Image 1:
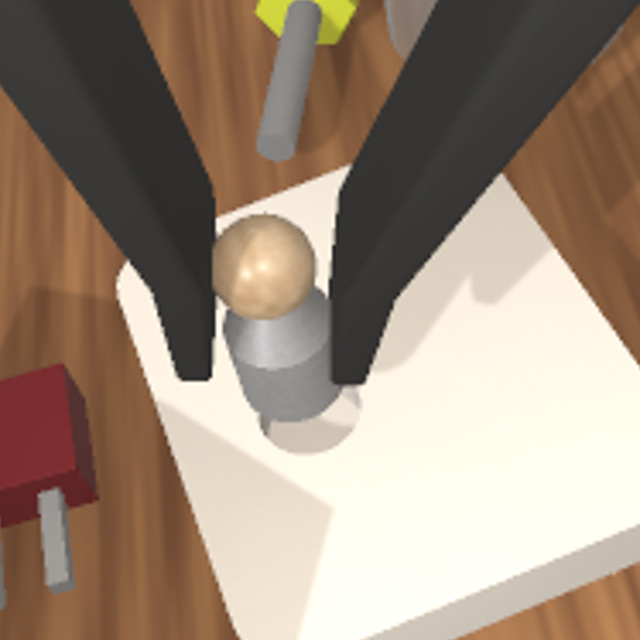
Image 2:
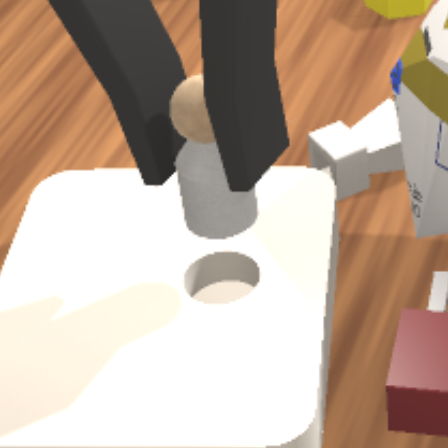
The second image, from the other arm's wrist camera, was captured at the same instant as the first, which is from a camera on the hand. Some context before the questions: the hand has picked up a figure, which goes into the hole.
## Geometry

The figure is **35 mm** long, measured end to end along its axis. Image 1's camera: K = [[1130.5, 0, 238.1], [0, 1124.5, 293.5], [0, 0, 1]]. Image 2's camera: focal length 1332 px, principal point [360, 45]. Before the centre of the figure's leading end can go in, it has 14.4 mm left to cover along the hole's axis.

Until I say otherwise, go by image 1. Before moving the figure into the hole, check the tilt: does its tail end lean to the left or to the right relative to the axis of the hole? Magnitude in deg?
Right, 1°

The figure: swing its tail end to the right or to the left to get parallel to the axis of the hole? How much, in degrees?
Left, 1°

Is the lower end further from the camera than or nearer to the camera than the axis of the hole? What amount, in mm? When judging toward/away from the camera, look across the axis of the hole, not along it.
Nearer, 3 mm

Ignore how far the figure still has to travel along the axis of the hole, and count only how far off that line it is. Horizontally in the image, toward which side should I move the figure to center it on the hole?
The right.

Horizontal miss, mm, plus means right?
-1 mm

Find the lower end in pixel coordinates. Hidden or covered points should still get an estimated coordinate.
[293, 378]

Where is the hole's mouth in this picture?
[309, 408]

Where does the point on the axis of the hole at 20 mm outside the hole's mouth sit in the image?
[288, 340]

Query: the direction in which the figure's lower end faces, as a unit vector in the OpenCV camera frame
[0.18, 0.59, 0.79]

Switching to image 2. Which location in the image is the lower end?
[221, 216]

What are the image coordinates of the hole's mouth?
[221, 277]

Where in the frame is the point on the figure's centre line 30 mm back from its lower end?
[203, 100]

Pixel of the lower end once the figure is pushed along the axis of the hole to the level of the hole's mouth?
[228, 267]

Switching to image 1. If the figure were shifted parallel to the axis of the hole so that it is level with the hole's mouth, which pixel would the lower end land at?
[308, 425]
